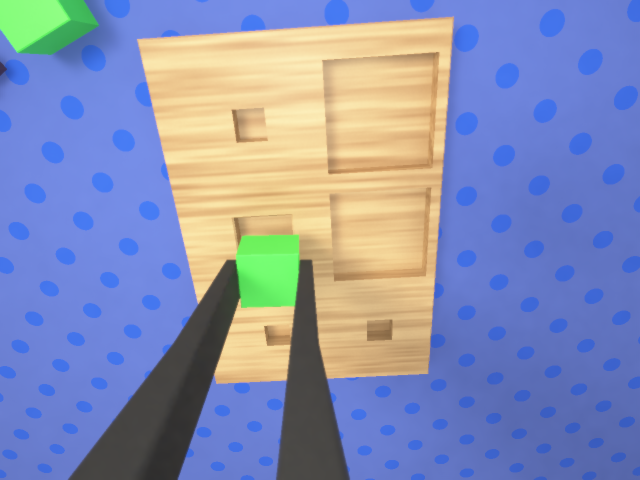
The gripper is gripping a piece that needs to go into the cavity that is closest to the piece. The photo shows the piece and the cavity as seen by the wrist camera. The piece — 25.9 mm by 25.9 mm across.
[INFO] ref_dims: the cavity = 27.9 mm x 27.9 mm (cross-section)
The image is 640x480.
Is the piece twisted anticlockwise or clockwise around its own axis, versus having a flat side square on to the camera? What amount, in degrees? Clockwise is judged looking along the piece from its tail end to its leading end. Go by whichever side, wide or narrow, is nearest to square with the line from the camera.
10° anticlockwise

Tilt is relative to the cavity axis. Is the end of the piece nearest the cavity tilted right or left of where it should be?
left

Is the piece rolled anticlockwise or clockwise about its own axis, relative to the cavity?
clockwise

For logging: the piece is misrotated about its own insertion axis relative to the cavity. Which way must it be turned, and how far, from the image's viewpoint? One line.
counterclockwise 4 degrees

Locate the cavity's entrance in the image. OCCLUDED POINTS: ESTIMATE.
(265, 243)

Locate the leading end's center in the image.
(272, 259)

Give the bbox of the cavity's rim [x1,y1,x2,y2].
[233, 215, 296, 269]

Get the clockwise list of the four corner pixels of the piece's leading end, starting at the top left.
(243, 236), (297, 235), (299, 281), (247, 283)

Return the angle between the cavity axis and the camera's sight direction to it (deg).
26

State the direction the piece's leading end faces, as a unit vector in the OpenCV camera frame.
[-0.05, -0.41, 0.91]

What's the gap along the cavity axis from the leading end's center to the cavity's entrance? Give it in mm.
10 mm

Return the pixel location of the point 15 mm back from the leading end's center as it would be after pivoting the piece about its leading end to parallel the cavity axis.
(268, 275)

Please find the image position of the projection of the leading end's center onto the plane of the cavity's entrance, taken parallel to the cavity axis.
(274, 250)
